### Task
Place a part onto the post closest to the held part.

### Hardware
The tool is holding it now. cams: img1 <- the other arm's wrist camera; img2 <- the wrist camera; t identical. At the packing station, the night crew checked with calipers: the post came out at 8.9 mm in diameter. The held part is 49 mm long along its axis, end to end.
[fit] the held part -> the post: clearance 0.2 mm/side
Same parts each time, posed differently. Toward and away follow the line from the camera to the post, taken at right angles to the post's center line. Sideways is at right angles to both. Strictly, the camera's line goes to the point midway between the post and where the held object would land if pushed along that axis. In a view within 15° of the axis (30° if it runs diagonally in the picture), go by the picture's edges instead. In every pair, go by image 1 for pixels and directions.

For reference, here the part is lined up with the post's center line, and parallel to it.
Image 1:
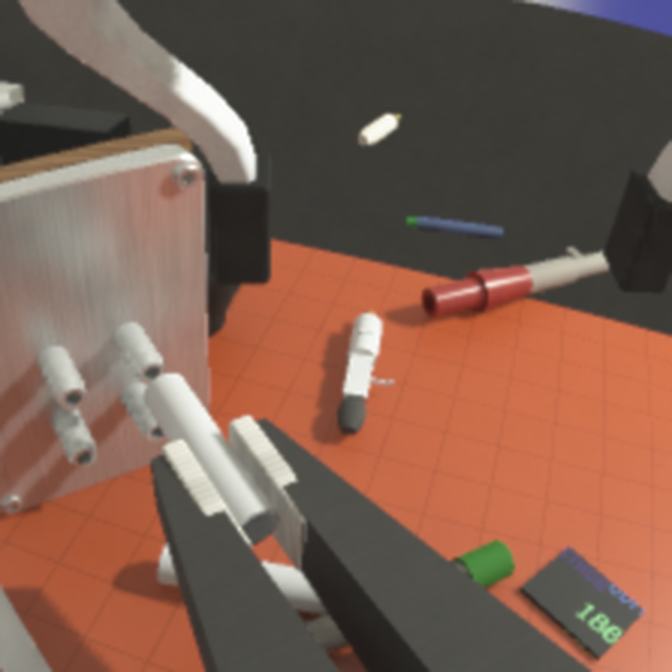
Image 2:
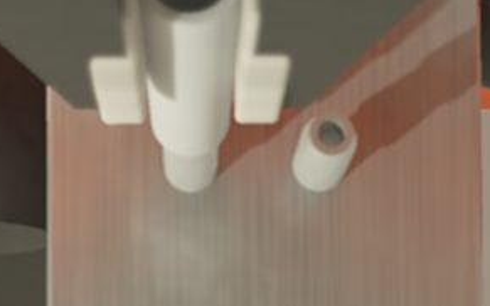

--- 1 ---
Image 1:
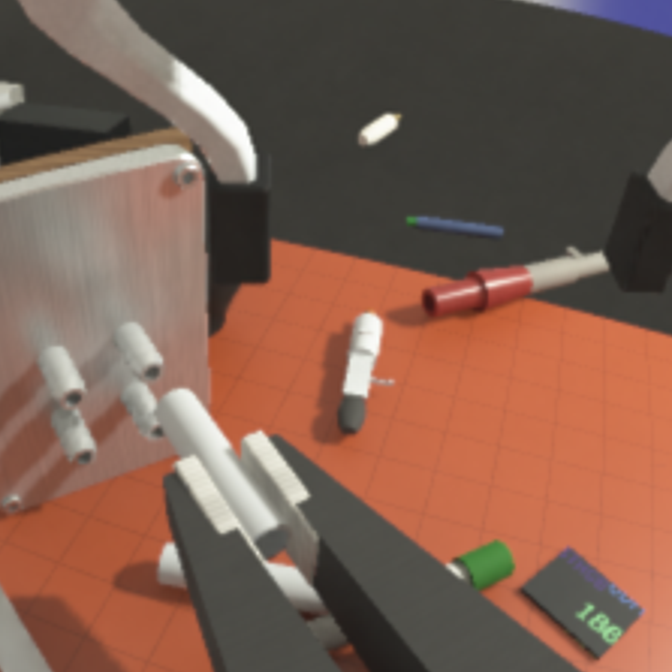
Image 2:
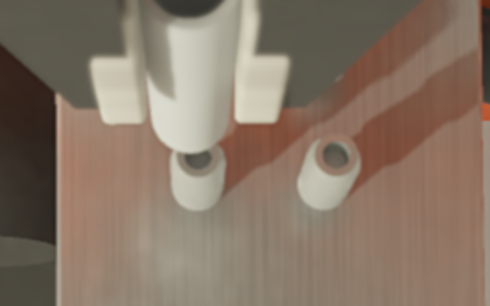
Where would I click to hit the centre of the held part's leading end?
(174, 407)

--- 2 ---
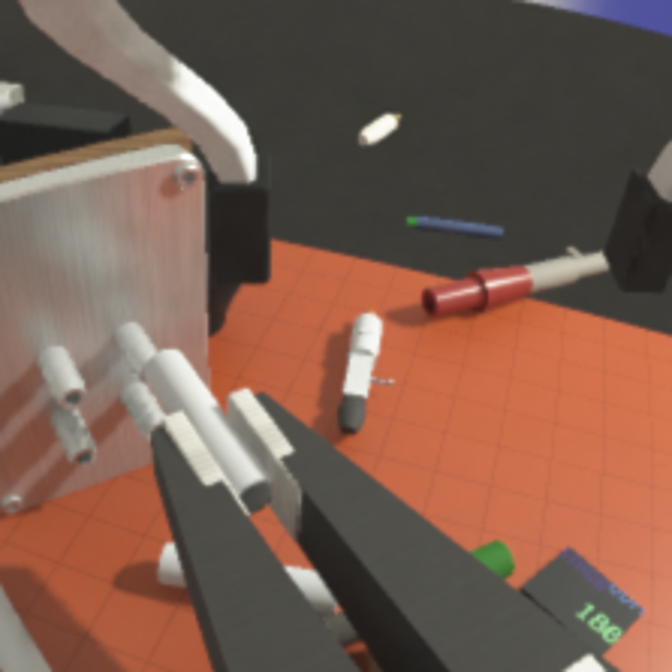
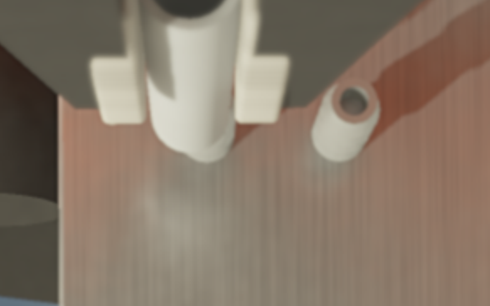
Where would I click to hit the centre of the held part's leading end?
(163, 366)

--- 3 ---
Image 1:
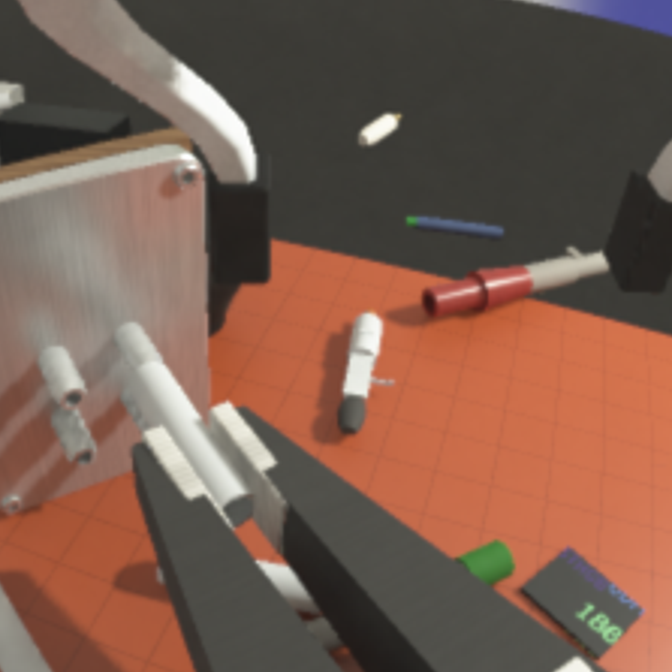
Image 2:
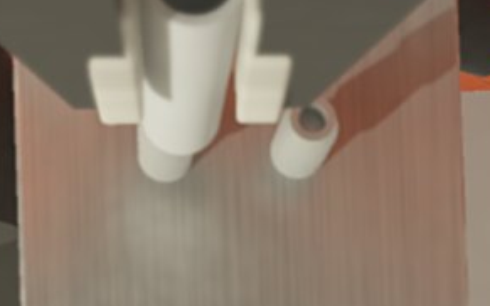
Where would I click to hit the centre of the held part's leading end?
(147, 379)

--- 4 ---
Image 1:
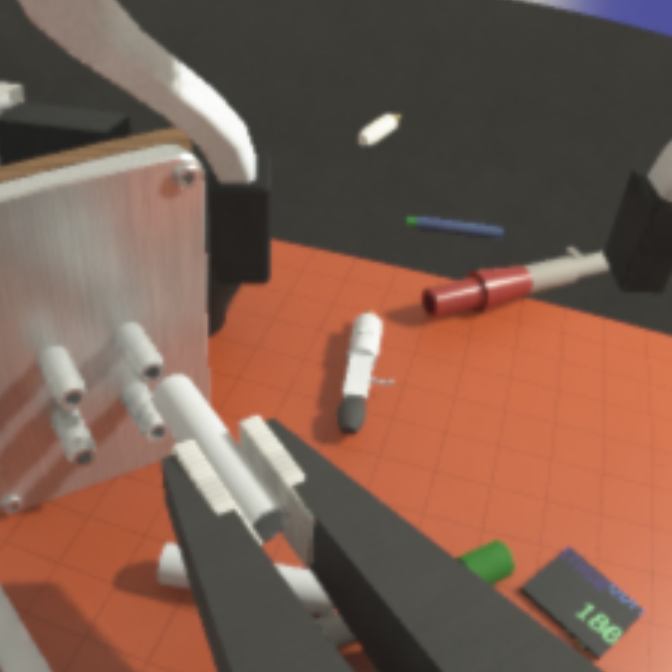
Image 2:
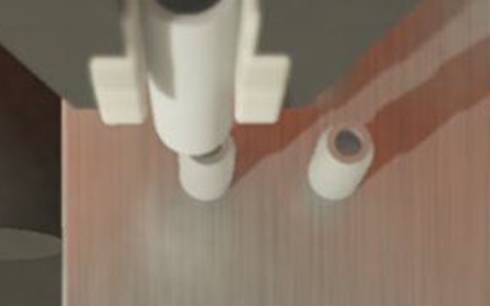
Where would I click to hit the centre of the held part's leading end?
(171, 392)
